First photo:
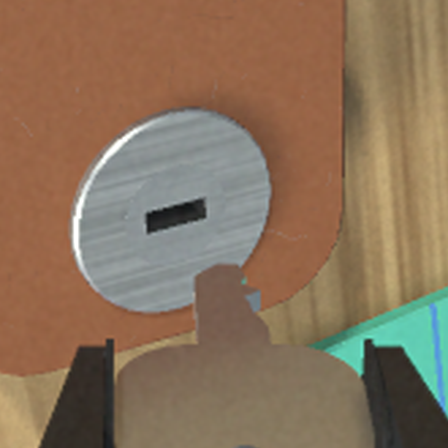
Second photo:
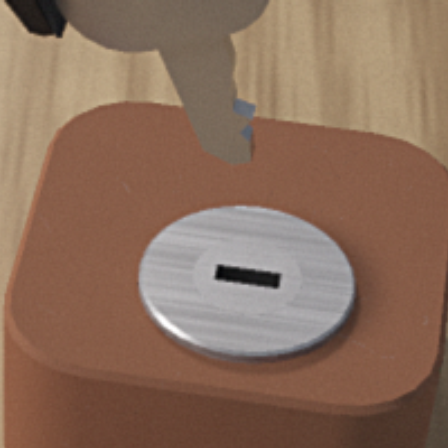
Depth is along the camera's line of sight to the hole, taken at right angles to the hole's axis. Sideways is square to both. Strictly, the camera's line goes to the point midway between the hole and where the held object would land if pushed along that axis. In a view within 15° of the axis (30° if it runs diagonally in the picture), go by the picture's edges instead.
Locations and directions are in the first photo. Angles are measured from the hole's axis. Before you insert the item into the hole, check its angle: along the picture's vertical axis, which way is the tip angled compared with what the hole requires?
Up
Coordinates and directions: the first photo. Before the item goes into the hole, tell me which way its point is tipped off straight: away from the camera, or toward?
Away
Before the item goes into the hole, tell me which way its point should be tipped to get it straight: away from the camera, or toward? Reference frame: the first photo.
Toward
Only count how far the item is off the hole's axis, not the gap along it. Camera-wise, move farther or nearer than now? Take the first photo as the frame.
Farther
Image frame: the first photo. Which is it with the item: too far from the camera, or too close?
Too close to the camera, 2.4 mm.
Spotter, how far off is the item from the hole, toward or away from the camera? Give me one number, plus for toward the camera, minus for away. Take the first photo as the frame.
+2.4 mm
